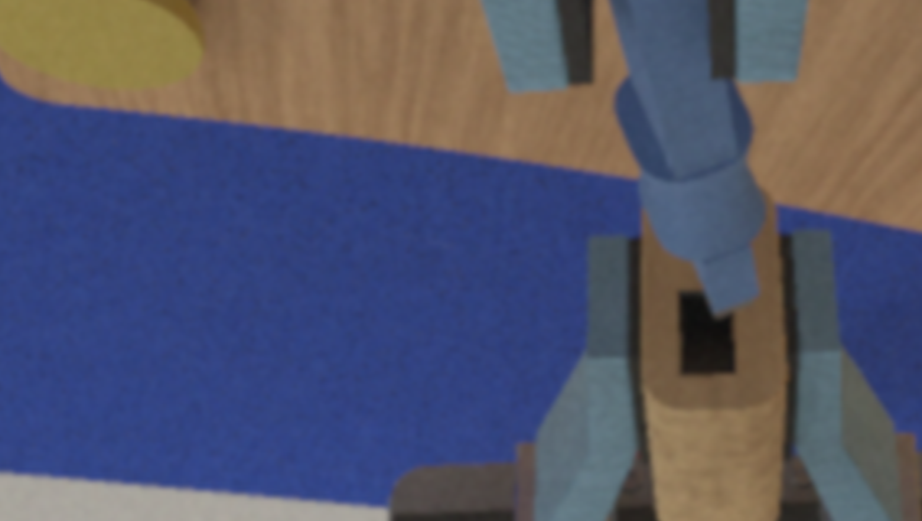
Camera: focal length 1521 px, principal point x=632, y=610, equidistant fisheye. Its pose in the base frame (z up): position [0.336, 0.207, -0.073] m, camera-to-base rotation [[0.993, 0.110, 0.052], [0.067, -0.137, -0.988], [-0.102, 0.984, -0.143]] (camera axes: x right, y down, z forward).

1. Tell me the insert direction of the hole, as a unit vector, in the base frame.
[0.15, -0.96, 0.23]

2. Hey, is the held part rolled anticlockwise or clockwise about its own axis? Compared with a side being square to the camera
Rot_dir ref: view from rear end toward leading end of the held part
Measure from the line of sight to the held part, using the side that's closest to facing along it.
Anticlockwise

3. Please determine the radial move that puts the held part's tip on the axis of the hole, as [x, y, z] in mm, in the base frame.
[-1.8, -0.2, 0.3]

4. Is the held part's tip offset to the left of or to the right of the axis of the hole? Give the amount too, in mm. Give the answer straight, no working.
1.9 mm right

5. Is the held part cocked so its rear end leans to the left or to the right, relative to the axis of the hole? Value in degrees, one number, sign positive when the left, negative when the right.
5.1

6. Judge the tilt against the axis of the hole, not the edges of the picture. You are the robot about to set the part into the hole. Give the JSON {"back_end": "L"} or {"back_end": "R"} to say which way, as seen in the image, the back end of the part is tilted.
{"back_end": "L"}

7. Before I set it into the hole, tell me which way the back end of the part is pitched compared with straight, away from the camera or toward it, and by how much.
Toward the camera by 7.9°

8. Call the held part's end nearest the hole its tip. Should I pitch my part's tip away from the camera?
No.

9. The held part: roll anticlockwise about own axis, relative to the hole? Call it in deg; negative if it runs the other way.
18.6

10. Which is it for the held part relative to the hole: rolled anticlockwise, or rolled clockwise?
Anticlockwise

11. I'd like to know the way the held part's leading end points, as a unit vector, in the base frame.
[0.23, -0.97, 0.09]
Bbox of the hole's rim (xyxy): [681, 291, 732, 372]
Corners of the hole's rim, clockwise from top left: x=681, y=292, x=729, y=291, x=732, y=371, x=683, y=372
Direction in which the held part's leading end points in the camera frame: [0.15, 0.24, 0.96]
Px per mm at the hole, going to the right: 7.5
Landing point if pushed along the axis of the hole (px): x=720, y=330
